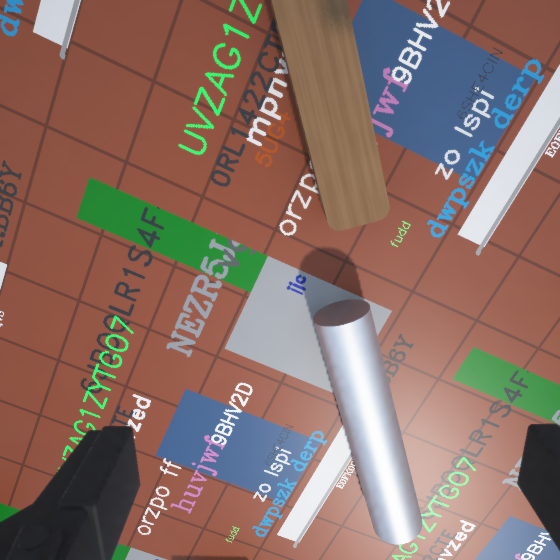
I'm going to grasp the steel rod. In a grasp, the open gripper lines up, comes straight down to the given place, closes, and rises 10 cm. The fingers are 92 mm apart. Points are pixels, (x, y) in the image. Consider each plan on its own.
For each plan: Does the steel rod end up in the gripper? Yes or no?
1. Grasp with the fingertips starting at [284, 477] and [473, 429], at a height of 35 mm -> No
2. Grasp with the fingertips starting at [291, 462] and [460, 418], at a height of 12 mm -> Yes
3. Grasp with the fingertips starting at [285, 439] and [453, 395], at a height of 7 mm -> Yes
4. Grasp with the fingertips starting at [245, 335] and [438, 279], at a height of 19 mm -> No
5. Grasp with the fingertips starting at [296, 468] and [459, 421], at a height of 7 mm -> Yes
